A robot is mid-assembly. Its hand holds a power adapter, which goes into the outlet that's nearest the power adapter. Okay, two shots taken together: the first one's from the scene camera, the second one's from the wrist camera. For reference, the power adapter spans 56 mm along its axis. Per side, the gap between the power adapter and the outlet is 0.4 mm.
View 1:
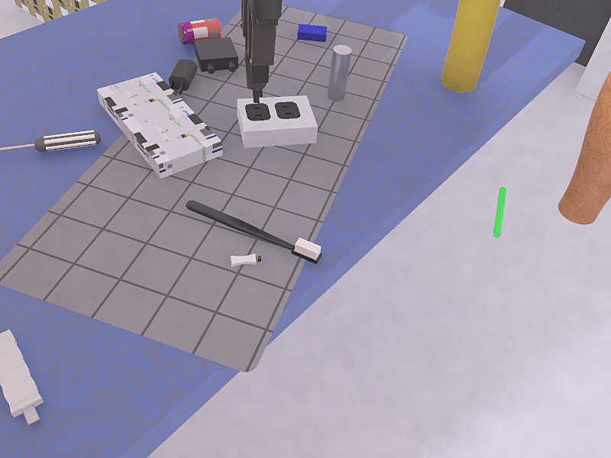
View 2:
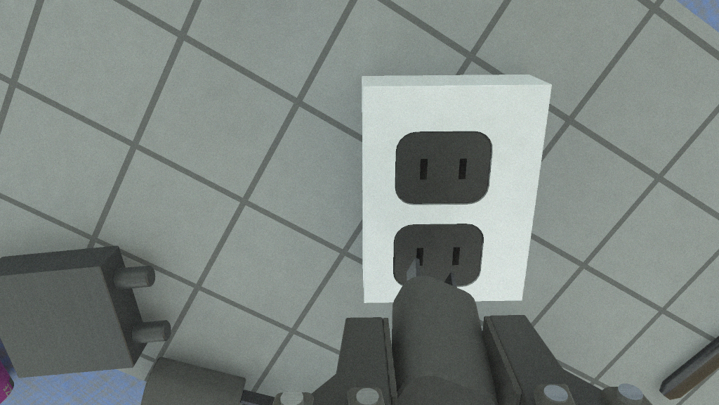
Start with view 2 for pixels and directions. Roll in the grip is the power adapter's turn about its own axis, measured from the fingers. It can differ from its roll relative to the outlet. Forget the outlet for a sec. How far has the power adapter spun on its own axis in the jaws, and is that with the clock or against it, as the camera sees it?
24 degrees with the clock

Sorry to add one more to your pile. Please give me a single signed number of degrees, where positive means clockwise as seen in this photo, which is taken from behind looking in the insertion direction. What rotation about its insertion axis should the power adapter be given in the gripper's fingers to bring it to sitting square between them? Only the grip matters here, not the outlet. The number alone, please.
-24

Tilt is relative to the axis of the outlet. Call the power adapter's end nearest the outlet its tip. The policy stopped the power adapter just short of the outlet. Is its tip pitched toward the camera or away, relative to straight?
Its tip is pitched toward the camera.

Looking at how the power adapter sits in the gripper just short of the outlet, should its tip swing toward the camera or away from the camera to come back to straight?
Its tip should swing 2° away from the camera.

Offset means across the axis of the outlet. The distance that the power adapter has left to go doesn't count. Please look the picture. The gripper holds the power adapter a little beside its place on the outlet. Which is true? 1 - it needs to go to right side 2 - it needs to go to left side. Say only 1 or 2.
1

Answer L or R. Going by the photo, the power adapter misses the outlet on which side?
L

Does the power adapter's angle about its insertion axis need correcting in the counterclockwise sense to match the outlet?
Yes.

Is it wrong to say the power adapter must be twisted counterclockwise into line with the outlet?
No

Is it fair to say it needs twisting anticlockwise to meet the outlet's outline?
Yes

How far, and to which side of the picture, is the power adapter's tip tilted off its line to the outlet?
6° to the right

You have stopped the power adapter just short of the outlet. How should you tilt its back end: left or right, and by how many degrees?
Right, 6°

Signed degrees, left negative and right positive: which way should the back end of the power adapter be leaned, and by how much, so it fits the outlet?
+6°

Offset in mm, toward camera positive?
2.1 mm

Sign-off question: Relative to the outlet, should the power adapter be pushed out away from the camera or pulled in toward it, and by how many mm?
Out away from the camera, 2.1 mm
